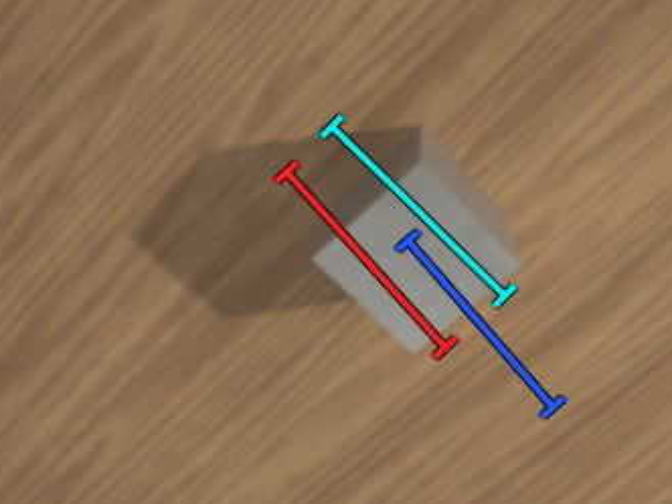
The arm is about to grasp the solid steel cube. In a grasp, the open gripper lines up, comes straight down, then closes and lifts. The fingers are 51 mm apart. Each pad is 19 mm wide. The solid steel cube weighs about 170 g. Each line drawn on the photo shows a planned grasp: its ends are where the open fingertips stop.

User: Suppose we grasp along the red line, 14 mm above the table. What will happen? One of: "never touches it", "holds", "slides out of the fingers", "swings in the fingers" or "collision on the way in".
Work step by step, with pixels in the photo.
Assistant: Open fingertips: (286, 172) and (445, 347)
Way in: clear.
The fingers overlap it by 14 mm from their tips.
Width at the pads: 27 mm
Once gripped, the pads press on it head-on.
Weight: about 170 g
Center of mass: (417, 235), 10 mm horizontally from the middle of where it's gripped
The pads can hold that.
Answer: holds
